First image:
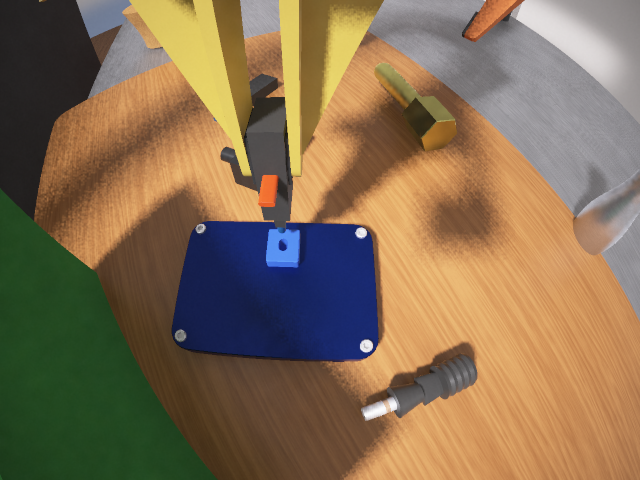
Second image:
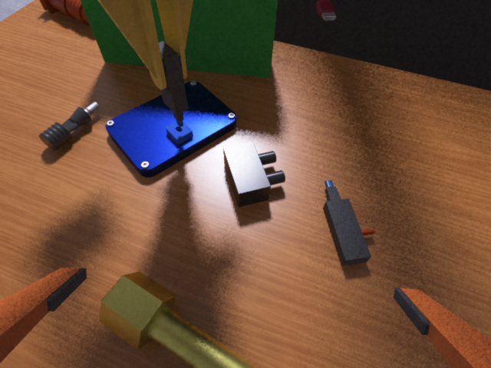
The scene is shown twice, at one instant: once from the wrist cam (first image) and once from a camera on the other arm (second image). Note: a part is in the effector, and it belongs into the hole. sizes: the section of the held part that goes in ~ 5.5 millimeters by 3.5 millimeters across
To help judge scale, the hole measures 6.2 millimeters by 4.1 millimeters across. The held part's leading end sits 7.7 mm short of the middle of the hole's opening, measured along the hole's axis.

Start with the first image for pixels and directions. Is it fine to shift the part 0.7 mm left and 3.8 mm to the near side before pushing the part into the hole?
Yes. It's already straight, so go ahead.

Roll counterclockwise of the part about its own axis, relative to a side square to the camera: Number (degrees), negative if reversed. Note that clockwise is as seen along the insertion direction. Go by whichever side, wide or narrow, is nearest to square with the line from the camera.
-11

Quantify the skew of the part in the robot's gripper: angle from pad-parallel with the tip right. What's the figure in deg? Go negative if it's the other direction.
-1
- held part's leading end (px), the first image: (282, 228)
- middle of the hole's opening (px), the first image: (283, 244)
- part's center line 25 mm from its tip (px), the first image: (277, 191)
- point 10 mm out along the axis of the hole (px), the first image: (281, 233)
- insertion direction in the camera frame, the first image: [-0.04, 0.49, 0.87]
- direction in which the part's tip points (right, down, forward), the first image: [-0.05, 0.49, 0.87]
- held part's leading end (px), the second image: (180, 124)
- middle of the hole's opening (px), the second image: (178, 129)
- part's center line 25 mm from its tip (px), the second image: (174, 97)
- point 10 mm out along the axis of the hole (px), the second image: (176, 119)
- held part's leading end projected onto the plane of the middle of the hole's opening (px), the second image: (181, 131)
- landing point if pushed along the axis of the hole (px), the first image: (283, 237)

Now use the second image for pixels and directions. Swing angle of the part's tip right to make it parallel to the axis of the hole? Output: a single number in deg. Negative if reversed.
-1

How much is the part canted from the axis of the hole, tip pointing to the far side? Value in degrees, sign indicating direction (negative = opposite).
0

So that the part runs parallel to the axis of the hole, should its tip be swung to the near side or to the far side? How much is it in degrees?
0°
